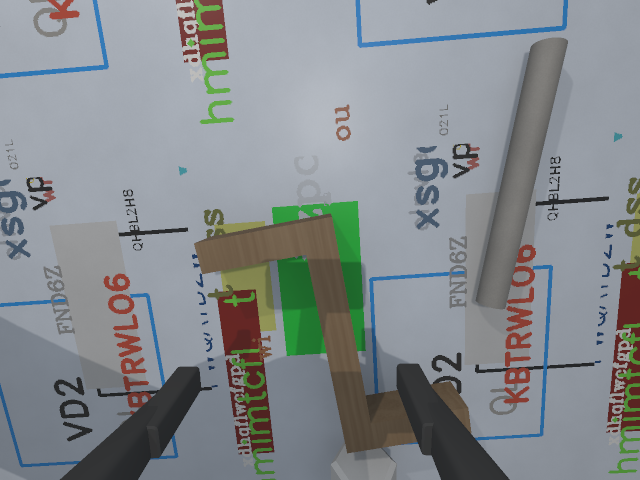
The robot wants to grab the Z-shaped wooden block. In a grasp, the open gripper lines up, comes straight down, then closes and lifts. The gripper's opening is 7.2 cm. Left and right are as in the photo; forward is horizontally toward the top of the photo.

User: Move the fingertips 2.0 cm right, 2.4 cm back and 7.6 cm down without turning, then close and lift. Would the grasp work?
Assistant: Yes.
